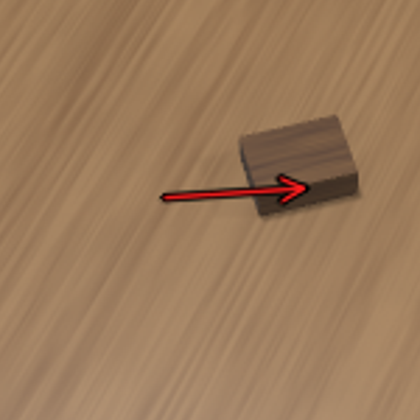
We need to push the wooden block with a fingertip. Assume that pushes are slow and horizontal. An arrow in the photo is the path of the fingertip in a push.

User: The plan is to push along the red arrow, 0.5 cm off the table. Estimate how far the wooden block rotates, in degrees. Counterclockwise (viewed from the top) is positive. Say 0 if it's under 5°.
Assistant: 37
